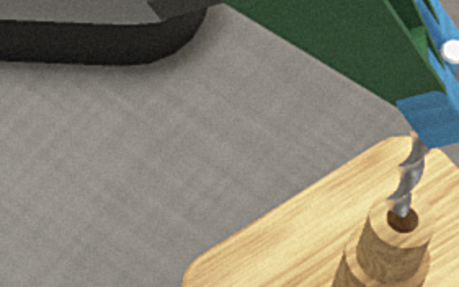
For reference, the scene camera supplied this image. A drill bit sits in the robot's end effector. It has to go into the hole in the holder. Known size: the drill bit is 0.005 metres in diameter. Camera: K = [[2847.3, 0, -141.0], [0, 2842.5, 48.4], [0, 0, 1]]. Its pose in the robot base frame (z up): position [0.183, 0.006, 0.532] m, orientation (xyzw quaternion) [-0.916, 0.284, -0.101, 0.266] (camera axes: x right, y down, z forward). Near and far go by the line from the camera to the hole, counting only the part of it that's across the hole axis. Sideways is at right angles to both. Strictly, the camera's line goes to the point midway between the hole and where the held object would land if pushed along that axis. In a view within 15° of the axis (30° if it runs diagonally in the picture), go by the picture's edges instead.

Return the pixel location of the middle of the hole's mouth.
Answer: (402, 218)
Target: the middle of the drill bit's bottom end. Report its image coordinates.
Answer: (395, 207)
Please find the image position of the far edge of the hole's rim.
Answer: (407, 205)
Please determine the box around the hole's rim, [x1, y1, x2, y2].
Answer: [386, 204, 419, 233]
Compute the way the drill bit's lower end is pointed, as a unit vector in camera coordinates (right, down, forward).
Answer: [-0.03, 0.55, 0.84]
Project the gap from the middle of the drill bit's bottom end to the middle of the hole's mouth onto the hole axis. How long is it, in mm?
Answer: 7.9 mm
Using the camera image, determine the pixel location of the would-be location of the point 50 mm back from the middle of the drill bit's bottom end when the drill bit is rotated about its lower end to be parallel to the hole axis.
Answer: (449, 68)
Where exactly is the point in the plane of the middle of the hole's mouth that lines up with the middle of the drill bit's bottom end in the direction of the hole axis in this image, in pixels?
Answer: (387, 228)
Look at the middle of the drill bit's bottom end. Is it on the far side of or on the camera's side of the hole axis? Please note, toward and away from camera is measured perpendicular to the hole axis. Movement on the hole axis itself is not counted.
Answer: camera's side
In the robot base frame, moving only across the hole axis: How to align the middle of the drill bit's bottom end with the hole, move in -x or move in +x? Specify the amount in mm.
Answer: +x, 3.7 mm
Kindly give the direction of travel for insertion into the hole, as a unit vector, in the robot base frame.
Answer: [0.00, 0.00, -1.00]
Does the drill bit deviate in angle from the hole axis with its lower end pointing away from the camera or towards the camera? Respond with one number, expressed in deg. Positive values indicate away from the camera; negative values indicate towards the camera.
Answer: 0
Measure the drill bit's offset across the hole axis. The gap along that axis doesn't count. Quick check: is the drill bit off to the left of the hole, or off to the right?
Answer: It's off to the left.
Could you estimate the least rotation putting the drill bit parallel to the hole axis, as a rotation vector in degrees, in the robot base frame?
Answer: [0, 0, 0]
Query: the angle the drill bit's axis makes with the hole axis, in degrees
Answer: 0°
